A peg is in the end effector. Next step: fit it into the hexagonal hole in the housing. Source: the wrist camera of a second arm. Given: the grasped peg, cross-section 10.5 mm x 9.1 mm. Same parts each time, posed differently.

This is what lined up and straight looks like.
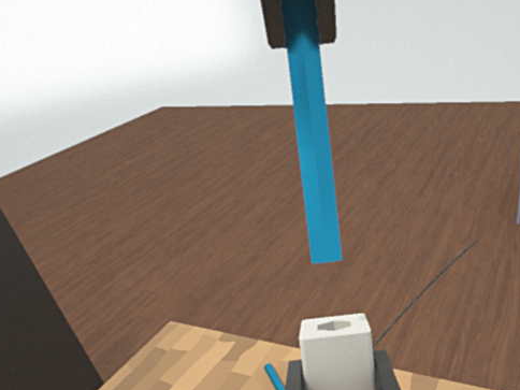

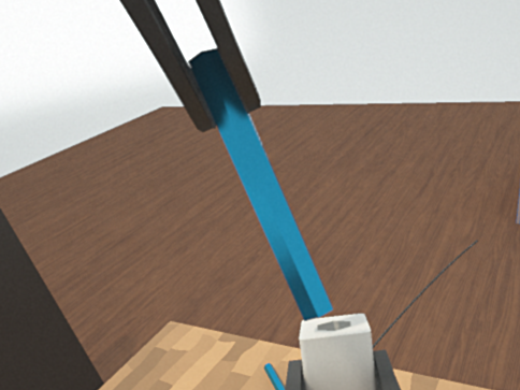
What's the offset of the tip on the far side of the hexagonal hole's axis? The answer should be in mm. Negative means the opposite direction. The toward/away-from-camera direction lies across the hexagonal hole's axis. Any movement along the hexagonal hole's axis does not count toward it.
-3.7
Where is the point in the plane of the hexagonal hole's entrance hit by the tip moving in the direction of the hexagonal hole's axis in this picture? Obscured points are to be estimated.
(320,330)
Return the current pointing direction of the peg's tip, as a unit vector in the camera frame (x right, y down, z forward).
[0.39, 0.90, 0.18]

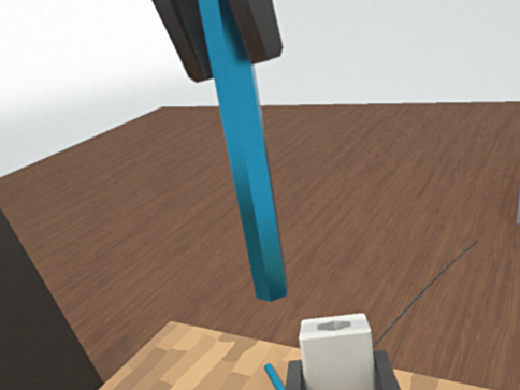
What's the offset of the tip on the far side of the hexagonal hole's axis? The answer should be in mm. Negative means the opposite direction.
-1.2
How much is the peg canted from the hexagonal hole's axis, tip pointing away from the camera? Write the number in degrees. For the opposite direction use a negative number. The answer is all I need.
19.2
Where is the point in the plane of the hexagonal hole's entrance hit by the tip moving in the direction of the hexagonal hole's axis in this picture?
(278,333)
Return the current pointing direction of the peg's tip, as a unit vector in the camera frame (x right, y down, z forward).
[0.08, 0.87, 0.50]

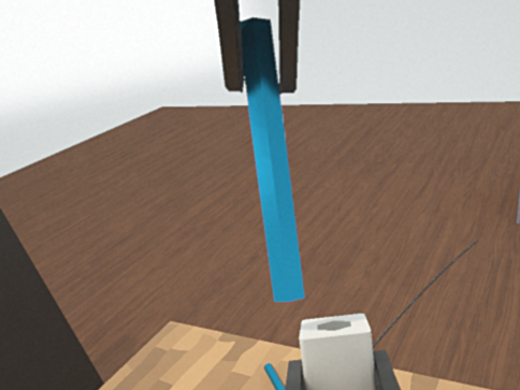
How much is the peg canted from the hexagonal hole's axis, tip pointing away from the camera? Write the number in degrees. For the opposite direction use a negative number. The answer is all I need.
0.0
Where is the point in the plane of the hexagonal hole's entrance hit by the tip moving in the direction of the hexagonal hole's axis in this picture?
(293,330)
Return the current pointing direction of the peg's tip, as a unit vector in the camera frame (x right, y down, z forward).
[0.10, 0.98, 0.18]

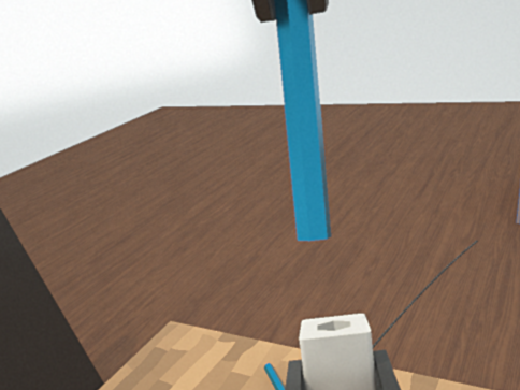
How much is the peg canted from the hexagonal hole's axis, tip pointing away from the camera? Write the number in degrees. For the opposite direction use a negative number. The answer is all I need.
1.0
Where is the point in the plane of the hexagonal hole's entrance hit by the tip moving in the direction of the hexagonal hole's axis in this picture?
(324,326)
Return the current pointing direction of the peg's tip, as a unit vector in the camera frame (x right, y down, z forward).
[0.08, 0.98, 0.20]

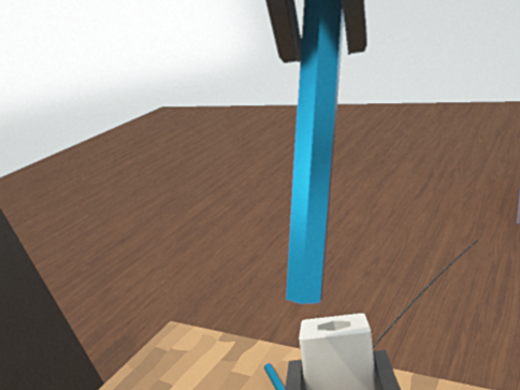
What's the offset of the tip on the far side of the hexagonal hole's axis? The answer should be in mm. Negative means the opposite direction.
-15.7
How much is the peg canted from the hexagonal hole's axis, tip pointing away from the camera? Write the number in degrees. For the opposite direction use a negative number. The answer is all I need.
3.8
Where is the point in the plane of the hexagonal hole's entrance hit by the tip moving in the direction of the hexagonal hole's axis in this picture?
(309,343)
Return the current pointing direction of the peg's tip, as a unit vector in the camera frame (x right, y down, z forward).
[-0.08, 0.97, 0.23]

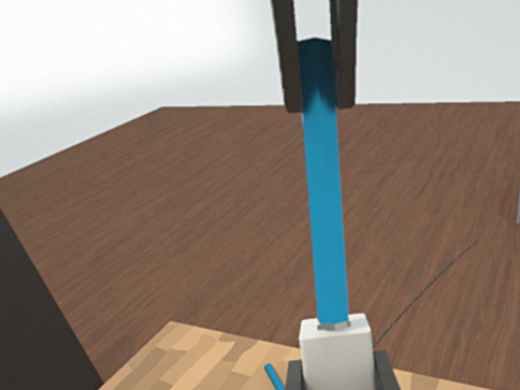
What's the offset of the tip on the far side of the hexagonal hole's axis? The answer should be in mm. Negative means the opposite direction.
-3.5
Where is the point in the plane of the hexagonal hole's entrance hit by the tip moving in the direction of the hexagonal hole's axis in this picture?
(333,328)
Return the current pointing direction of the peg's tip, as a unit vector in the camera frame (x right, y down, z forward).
[0.06, 0.98, 0.18]

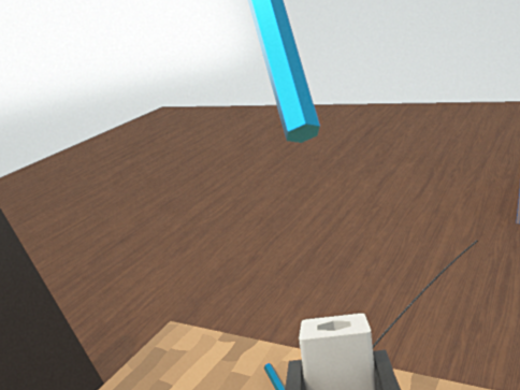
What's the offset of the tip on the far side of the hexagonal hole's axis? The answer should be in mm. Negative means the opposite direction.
-3.9
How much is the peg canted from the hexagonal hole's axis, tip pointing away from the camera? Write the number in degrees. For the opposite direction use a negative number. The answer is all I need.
-19.6
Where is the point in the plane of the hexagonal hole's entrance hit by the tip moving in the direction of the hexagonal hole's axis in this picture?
(325,330)
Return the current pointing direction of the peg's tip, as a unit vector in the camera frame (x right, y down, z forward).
[0.27, 0.95, -0.15]
